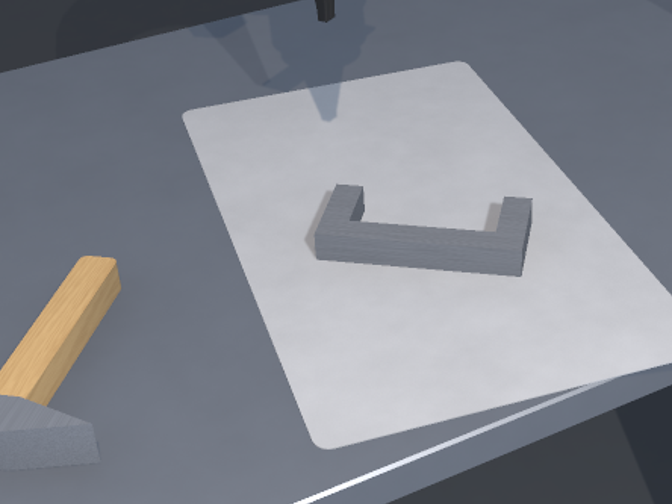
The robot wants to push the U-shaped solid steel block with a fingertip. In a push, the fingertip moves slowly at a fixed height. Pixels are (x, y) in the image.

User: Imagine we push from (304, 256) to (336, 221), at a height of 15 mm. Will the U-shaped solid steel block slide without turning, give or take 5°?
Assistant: No.
